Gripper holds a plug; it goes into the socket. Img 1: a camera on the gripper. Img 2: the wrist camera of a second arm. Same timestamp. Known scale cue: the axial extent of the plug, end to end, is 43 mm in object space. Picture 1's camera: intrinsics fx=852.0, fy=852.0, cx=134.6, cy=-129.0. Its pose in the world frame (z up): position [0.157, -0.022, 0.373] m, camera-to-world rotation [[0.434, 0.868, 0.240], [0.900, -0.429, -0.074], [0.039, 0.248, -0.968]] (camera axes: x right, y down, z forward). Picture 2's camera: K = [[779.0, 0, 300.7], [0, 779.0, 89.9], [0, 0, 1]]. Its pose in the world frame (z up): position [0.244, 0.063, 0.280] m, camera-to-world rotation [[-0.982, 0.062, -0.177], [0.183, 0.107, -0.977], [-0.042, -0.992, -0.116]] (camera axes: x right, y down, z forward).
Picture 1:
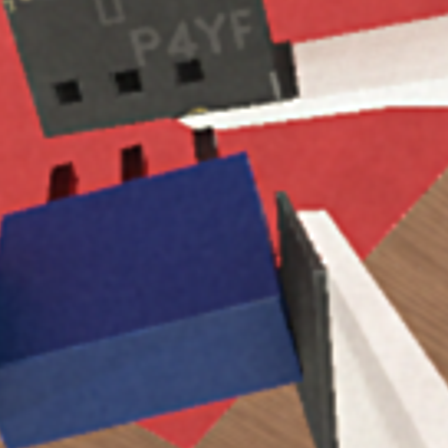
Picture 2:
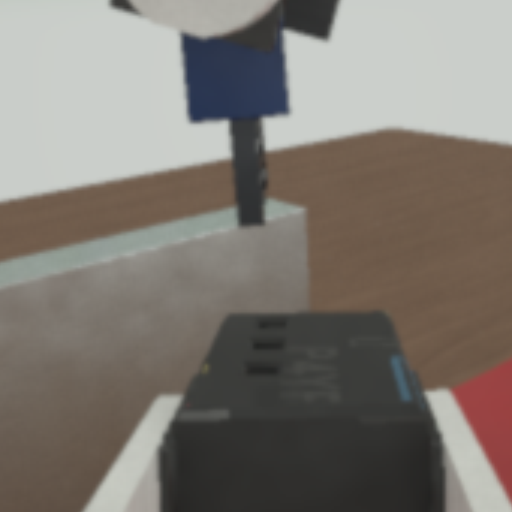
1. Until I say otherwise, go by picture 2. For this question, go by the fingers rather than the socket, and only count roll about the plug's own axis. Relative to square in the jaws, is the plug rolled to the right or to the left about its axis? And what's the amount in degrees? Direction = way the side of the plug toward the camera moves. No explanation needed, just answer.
13° right

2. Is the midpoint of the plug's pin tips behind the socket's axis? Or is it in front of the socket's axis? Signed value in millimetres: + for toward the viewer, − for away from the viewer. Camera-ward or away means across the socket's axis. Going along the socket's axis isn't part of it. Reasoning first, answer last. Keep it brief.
Picture 2: leading end at [255, 203], socket at [267, 343]
Picture 1: leading end at [134, 154], socket at [128, 84]
Let g be the gap along the axis, d the offset away from picture 2's camera, and s the offset to the right in picture 2
s ≈ -1.4 mm
In picture 2 it looks 20.2 mm out along the axis: 0.96 g + 0.28 d = 20.2
In picture 1 it looks 3.6 mm across the axis (right is positive): -0.86 d - 0.51 s = 3.6
Solving: g = 22.0 mm, d = -3.4 mm
Answer: 3.4

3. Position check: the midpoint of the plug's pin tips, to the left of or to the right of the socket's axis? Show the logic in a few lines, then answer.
Leading end at [255, 203], socket at [267, 343]
Gap along the axis ≈ 22.0 mm
Pushed straight in, it lands at [258, 350]
Its miss has a component of 8.9 px to the left
Scale that way ≈ 6.54 px/mm
Offset = 8.9 / 6.54 = 1.4 mm
Answer: Left

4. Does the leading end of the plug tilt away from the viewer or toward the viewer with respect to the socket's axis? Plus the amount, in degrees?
6° away

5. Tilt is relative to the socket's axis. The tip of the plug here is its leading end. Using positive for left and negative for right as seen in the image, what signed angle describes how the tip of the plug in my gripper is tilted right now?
-4°

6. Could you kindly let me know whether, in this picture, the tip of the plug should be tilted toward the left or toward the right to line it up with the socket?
The tip should be tilted toward the left.

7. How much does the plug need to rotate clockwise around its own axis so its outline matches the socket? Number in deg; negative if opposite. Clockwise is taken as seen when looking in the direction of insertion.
2
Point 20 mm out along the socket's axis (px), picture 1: [113, 145]
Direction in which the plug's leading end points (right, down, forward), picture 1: [-0.01, -0.30, 0.96]
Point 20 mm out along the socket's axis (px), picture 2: [264, 213]
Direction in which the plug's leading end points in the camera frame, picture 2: [0.08, 0.99, 0.08]
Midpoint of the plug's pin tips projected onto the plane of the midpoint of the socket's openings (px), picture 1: [147, 86]

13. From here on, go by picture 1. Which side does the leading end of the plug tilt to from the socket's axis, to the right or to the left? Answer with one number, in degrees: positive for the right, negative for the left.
-7

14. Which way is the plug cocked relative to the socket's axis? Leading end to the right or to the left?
Left
